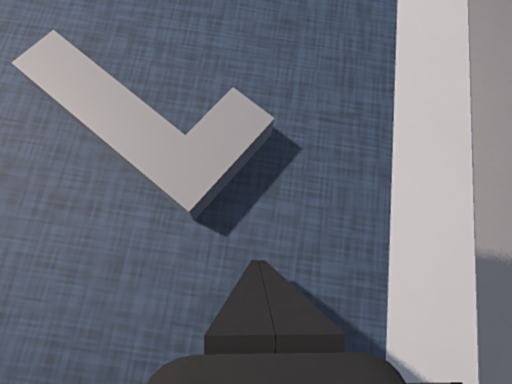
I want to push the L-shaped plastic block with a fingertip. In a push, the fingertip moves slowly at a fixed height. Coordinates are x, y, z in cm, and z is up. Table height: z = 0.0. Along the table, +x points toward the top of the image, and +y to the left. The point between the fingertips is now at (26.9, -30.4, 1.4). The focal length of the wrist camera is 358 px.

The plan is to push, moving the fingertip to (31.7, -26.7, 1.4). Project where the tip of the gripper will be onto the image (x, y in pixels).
(185, 176)

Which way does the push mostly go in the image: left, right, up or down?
up

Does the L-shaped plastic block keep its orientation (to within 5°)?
Yes
